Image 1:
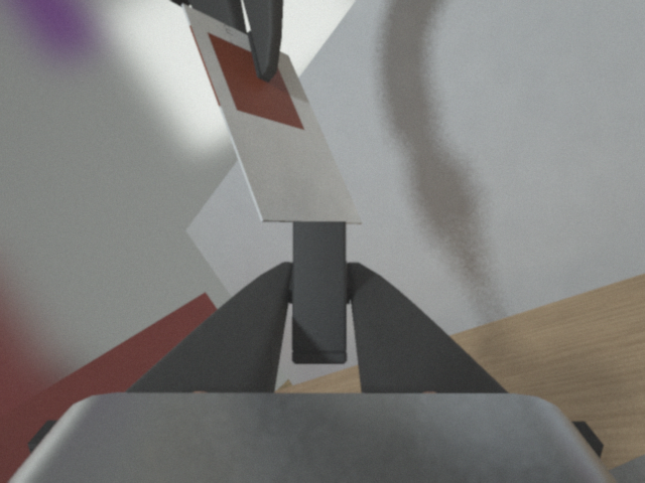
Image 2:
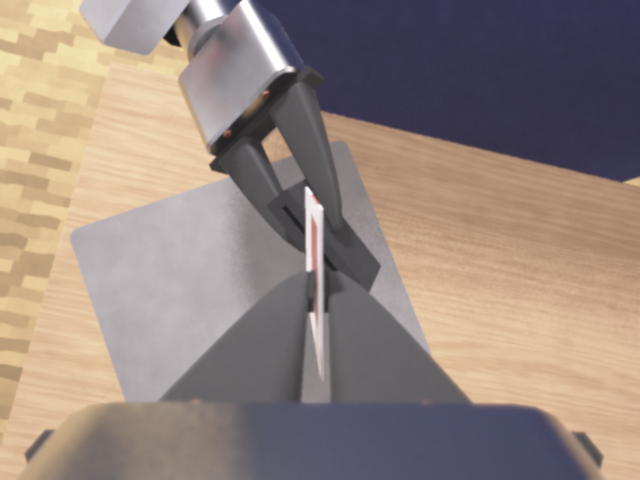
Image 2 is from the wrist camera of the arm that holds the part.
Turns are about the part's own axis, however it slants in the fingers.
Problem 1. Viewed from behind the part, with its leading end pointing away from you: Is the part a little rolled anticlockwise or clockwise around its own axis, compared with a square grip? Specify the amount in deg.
0 degrees
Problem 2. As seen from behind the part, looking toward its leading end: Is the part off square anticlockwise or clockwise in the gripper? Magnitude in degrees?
0 degrees
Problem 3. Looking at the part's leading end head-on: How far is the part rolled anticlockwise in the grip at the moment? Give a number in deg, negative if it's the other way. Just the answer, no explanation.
0
